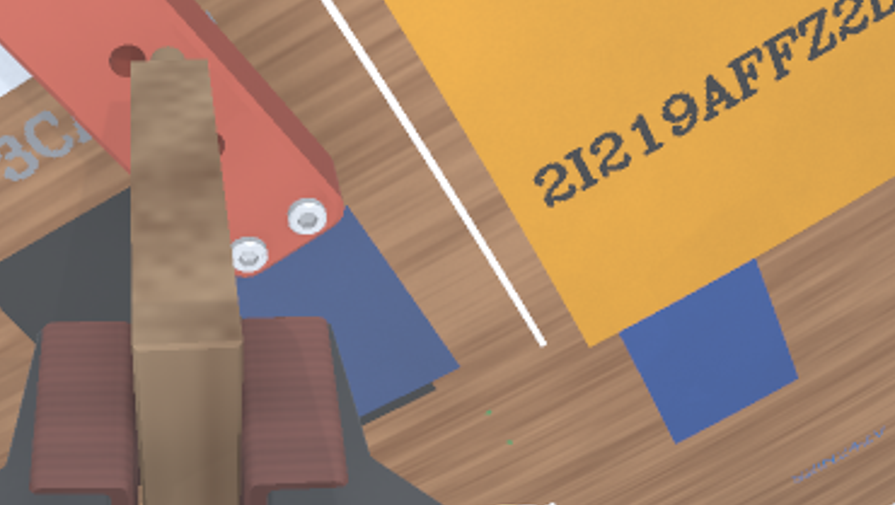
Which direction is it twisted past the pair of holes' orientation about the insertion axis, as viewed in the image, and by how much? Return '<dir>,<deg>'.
clockwise,38

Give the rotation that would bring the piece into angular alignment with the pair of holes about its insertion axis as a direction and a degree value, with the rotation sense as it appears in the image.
anticlockwise 38 deg

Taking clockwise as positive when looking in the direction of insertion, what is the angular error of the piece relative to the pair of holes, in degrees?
38°
